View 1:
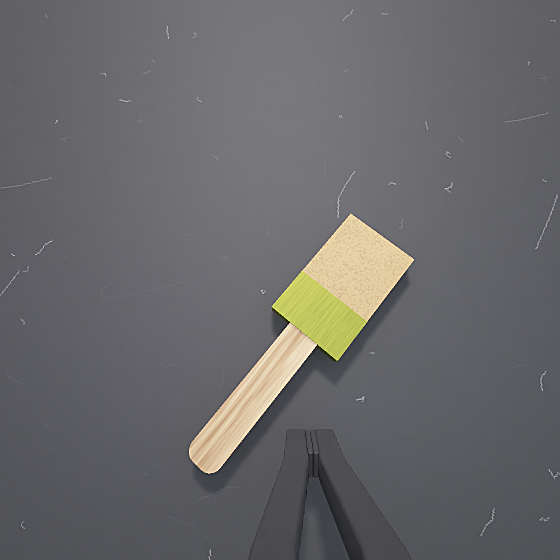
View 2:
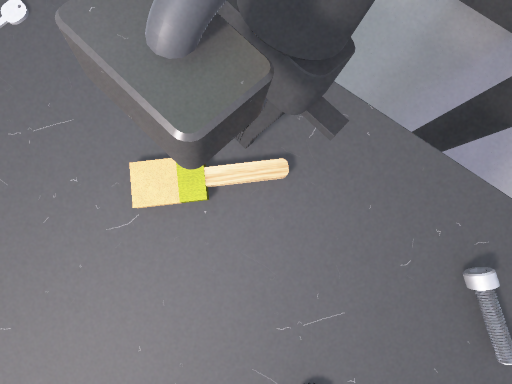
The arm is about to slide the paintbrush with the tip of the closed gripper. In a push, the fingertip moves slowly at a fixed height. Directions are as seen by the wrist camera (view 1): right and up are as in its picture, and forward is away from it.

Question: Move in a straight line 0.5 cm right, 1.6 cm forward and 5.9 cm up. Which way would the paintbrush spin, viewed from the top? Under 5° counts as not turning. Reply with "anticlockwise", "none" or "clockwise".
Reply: none

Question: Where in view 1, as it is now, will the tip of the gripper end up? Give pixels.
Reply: (317, 318)

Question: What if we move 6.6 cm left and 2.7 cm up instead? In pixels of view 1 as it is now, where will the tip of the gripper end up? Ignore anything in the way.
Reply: (177, 386)

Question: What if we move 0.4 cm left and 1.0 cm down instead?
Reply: (302, 461)

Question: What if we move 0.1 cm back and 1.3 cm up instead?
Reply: (309, 416)

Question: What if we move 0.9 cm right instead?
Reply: (328, 440)
